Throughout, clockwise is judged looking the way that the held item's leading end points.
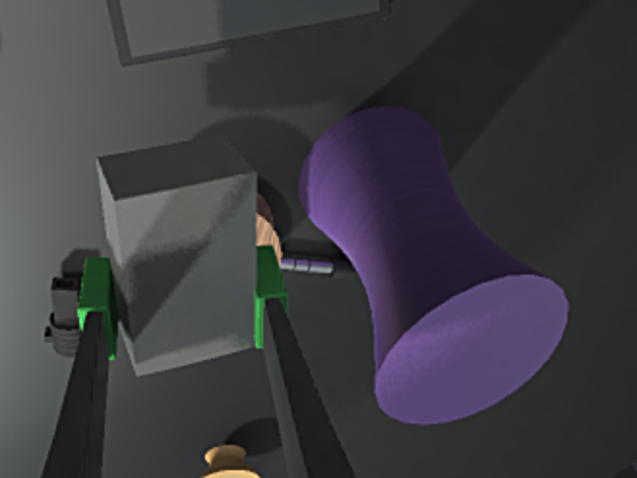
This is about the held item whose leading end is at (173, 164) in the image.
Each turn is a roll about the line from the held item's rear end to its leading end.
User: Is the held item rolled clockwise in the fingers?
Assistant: yes
